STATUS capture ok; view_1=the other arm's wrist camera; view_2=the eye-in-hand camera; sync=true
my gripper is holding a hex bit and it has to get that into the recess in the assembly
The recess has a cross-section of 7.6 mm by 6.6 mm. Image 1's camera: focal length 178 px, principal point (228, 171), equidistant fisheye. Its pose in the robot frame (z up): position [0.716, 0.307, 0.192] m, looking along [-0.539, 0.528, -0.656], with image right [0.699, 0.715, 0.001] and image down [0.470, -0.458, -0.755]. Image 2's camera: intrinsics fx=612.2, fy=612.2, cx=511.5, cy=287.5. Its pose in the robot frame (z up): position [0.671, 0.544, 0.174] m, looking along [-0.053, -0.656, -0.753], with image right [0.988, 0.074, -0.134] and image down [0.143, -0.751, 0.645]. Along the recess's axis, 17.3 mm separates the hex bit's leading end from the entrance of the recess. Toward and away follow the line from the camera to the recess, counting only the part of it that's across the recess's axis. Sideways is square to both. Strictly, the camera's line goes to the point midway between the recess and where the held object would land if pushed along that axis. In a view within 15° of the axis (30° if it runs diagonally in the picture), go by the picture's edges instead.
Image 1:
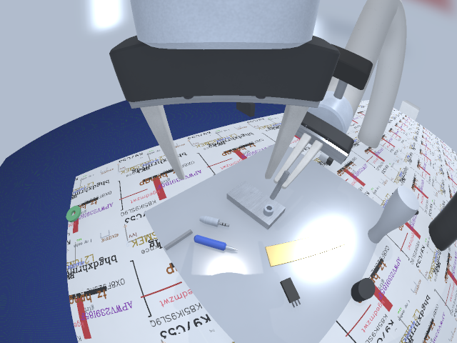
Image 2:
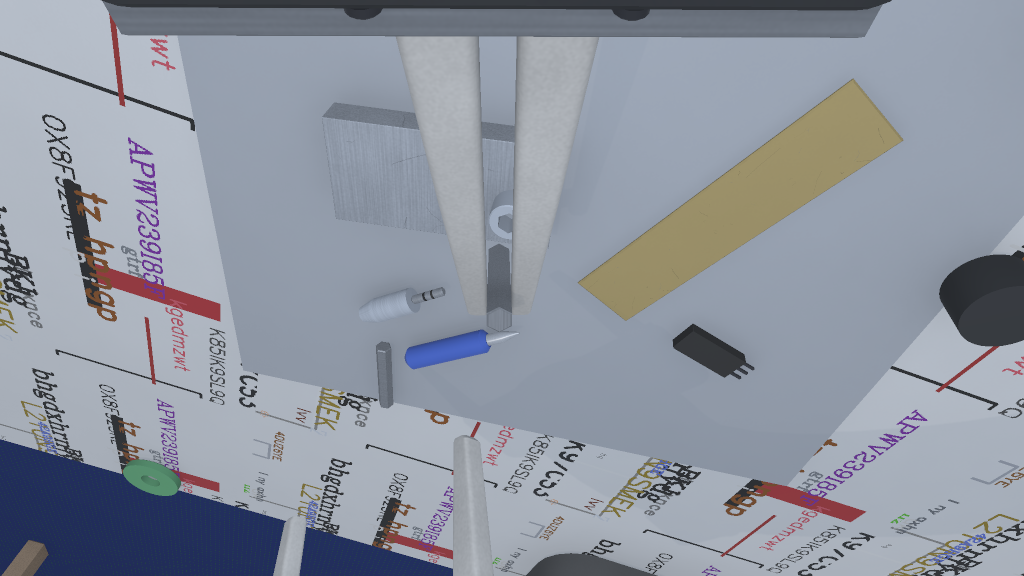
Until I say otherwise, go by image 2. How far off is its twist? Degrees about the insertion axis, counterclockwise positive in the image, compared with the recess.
+5
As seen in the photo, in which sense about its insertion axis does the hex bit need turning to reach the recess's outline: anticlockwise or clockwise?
clockwise
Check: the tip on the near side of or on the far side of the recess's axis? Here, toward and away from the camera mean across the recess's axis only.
Near side
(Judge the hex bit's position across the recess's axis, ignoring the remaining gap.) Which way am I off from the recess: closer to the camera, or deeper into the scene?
Closer to the camera.
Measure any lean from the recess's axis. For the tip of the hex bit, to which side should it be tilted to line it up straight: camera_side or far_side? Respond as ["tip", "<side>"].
["tip", "camera_side"]
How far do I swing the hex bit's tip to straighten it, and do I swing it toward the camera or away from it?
16°, toward the camera
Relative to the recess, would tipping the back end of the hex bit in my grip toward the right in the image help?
No
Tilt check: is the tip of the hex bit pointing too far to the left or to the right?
left
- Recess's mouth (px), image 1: (269, 207)
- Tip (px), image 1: (272, 198)
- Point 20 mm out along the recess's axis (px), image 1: (272, 197)
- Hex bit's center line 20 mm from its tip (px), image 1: (279, 185)
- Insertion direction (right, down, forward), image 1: [0.00, 0.75, 0.66]
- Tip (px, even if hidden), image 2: (498, 253)
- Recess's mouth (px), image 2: (508, 223)
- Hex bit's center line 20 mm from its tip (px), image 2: (499, 284)
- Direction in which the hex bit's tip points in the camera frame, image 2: [-0.02, -0.44, 0.90]
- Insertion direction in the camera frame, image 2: [0.13, -0.64, 0.75]
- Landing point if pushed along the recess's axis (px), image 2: (507, 220)
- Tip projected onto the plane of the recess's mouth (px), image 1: (269, 207)
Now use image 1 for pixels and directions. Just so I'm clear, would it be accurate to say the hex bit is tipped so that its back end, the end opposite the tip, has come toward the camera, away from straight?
No
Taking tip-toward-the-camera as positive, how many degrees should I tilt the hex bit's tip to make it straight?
-11 degrees
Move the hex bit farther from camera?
No
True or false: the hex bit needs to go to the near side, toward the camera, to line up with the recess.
True
